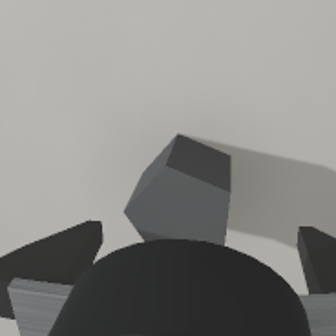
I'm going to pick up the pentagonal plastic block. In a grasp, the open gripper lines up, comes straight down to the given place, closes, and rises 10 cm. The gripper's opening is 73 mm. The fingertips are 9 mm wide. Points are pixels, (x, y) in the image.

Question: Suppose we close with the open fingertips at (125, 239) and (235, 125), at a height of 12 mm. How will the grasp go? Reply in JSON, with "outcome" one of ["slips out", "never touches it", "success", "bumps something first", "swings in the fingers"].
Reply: {"outcome": "success"}
